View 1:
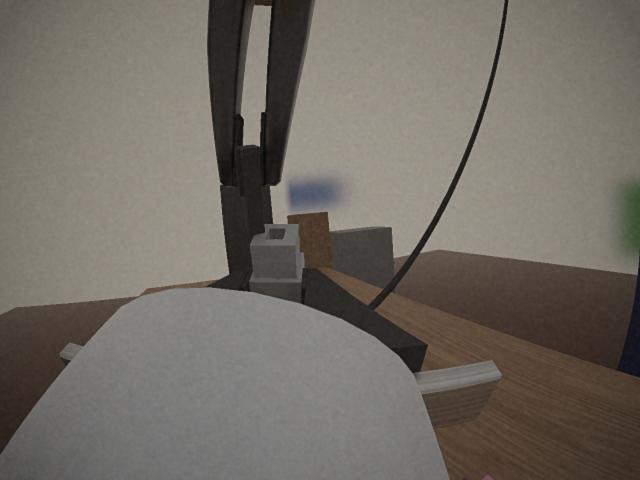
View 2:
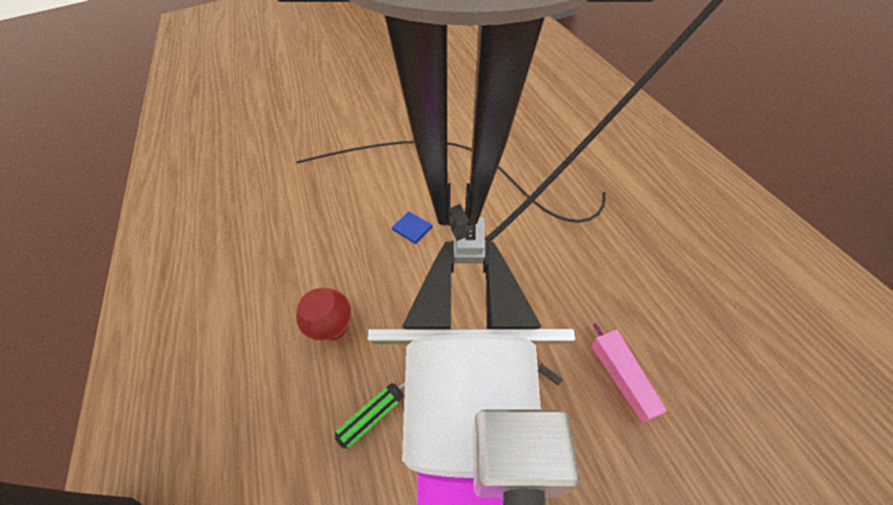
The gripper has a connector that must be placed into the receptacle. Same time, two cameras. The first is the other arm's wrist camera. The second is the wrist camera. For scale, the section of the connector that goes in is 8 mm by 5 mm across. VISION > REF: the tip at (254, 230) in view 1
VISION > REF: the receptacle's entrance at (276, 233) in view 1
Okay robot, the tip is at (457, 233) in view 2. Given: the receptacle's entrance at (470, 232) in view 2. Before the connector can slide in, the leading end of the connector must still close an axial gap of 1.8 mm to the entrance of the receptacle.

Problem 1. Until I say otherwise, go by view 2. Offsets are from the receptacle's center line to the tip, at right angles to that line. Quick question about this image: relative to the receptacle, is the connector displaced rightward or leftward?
It's displaced leftward.

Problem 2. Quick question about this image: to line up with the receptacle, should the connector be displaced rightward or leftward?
It should be displaced rightward.

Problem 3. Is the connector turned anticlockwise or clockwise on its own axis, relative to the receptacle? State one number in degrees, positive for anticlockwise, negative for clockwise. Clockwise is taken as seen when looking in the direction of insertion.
+26.1

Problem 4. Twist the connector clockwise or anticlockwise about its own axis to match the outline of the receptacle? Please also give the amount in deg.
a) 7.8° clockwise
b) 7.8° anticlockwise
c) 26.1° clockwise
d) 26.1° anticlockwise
c

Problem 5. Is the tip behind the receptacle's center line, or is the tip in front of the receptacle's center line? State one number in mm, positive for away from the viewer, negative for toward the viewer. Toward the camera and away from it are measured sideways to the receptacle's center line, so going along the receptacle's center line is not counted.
-2

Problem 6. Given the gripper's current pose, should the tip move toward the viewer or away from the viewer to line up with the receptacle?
Away

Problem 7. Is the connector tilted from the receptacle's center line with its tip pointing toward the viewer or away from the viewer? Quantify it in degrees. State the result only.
0.6° away

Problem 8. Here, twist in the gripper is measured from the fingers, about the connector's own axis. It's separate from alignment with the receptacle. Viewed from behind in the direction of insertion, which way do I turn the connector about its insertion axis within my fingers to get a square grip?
Clockwise

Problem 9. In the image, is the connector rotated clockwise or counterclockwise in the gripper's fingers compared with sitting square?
counterclockwise
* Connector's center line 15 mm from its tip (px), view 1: (251, 185)
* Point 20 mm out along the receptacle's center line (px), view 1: (272, 173)
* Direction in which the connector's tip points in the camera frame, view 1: [0.00, 0.90, 0.44]
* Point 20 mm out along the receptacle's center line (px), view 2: (472, 219)
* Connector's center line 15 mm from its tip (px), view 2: (458, 223)
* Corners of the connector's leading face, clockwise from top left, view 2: (450, 228), (458, 224), (465, 237), (456, 241)
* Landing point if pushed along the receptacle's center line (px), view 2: (457, 234)
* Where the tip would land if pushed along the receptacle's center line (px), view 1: (255, 235)
